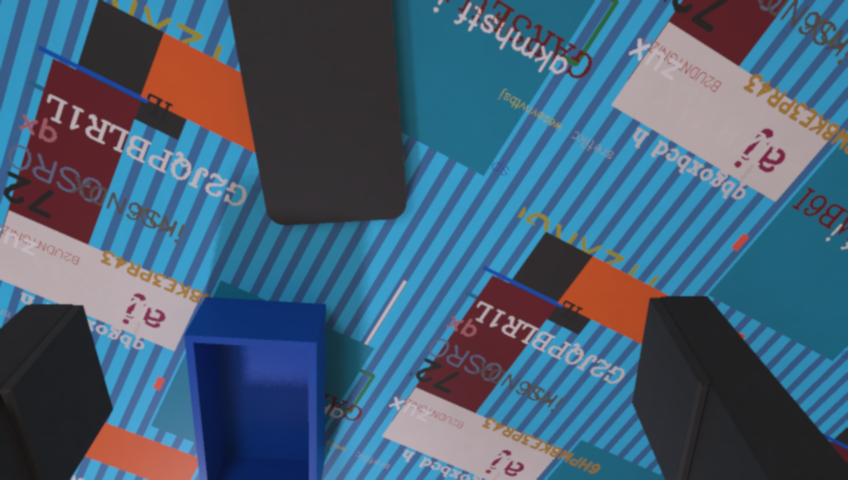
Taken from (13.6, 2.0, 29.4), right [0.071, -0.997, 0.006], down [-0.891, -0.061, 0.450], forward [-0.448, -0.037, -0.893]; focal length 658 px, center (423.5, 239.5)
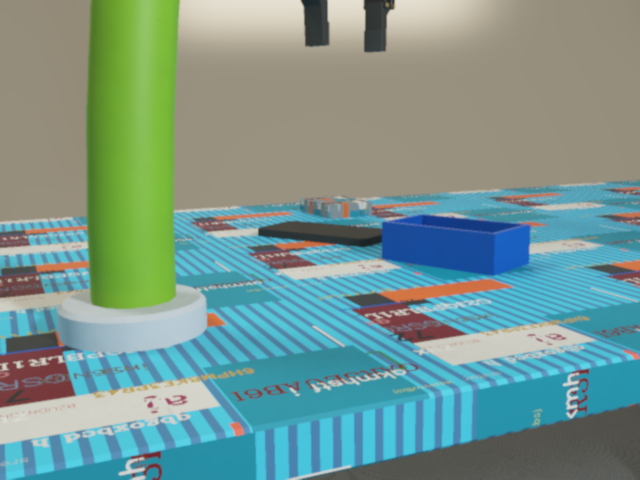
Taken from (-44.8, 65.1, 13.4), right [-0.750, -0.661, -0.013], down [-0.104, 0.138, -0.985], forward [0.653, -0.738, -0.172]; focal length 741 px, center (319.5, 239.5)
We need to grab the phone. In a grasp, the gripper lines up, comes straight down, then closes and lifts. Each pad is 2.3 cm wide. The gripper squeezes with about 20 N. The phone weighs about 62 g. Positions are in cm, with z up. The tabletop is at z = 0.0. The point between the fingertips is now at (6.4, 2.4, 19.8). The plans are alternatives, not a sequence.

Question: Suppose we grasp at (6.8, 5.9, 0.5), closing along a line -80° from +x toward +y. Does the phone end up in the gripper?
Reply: Yes

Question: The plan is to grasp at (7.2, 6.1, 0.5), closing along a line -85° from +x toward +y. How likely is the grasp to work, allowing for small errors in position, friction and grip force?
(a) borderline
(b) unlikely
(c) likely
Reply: c

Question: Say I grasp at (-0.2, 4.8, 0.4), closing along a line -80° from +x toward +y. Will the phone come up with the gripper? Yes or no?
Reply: Yes

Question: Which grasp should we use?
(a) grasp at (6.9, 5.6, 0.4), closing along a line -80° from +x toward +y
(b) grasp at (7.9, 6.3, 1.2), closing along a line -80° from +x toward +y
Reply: (a)
